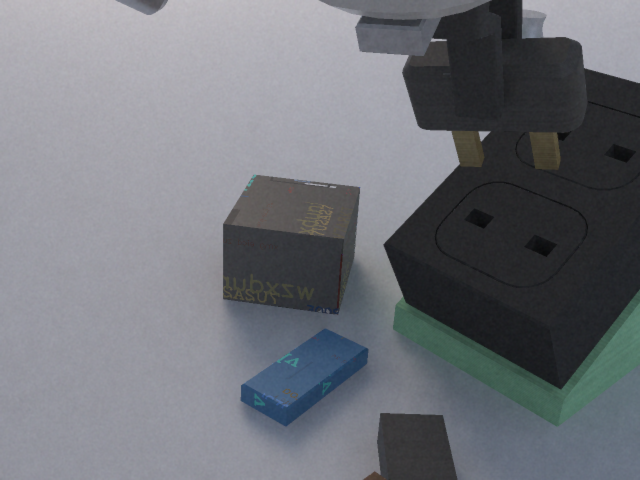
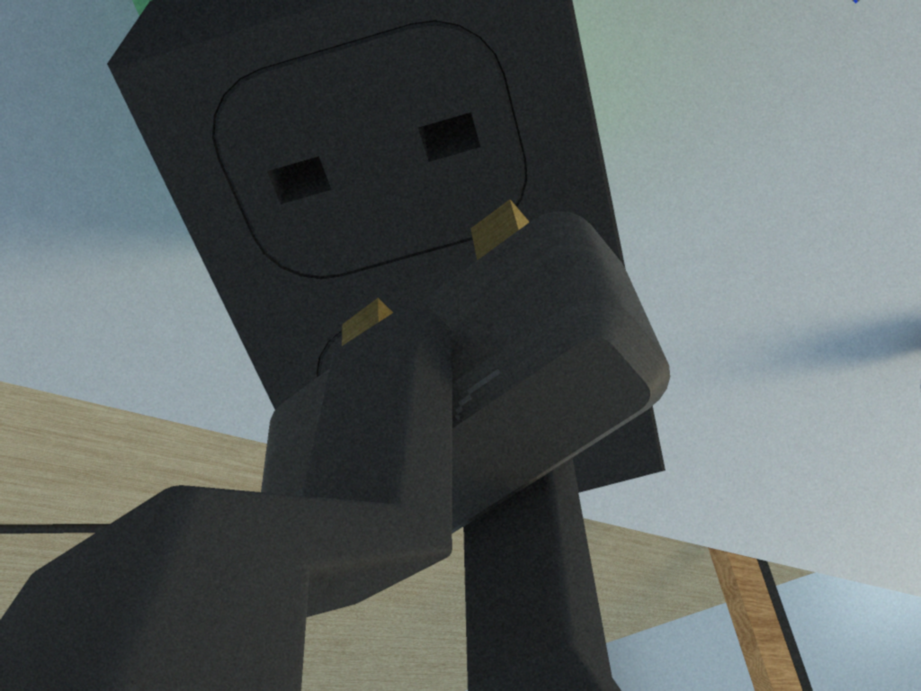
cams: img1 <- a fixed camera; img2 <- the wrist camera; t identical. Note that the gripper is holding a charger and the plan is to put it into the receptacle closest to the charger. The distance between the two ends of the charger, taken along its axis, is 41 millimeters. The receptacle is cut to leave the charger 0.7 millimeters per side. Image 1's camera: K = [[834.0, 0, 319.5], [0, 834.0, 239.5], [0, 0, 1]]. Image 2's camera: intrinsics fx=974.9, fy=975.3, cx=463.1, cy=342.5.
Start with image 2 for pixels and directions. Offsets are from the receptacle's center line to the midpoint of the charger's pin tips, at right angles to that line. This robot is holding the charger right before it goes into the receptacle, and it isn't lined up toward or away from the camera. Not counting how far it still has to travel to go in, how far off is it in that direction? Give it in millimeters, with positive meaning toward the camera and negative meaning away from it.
-9.3 mm
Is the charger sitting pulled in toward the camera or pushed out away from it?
Pushed out away from the camera, 9.3 mm.
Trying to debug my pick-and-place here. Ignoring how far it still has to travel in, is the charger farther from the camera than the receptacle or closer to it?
Farther
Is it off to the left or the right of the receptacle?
right
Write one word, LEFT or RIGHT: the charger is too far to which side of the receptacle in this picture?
RIGHT
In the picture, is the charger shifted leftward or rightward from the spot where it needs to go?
It's shifted rightward.
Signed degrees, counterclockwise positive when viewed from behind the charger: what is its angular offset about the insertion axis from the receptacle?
+23
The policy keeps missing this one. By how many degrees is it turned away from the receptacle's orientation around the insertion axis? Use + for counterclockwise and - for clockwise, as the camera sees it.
23°
